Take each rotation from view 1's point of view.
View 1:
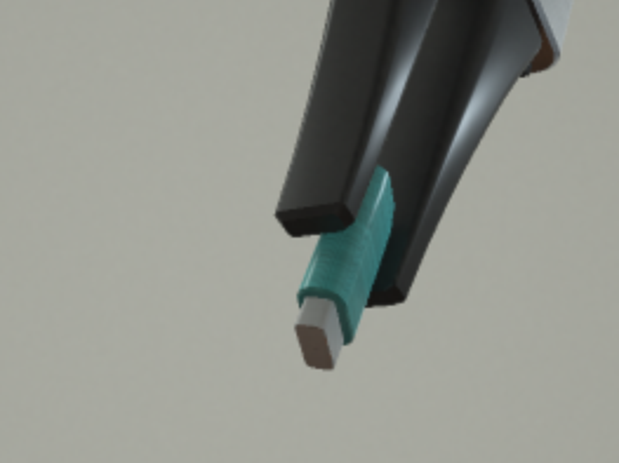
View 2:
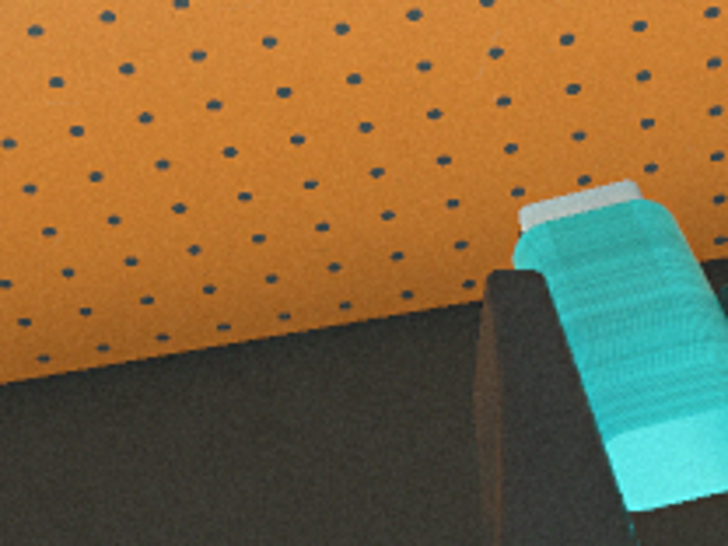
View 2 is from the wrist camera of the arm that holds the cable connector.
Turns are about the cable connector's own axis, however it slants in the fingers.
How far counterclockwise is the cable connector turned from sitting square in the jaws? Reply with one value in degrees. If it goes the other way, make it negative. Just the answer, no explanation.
-18
